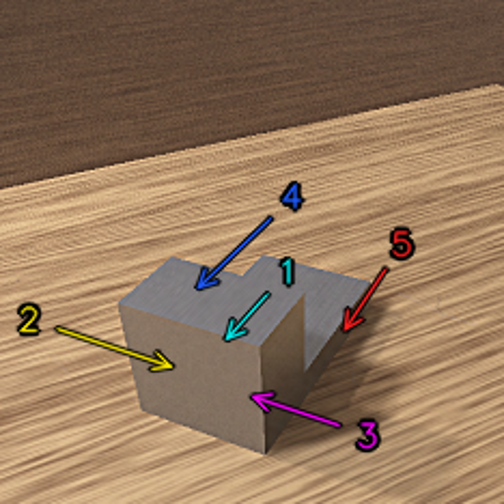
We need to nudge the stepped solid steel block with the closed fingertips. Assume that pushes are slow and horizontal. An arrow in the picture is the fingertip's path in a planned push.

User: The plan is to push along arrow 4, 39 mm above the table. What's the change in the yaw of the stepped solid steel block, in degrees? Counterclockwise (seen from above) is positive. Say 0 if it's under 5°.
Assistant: 14
